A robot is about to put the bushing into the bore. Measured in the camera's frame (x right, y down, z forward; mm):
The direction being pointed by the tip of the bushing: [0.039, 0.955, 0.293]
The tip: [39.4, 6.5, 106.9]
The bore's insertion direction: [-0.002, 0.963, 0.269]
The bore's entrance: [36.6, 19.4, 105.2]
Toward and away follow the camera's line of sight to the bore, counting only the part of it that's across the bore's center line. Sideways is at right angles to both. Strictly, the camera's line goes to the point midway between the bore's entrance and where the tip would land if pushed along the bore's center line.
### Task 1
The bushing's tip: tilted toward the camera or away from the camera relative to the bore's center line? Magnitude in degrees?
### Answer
Away, 2.2°

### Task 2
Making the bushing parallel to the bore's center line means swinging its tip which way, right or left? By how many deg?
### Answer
Left, 1.6°

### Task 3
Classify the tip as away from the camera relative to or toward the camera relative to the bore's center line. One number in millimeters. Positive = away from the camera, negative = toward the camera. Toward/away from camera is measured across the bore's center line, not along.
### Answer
6

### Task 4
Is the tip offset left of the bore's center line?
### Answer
No
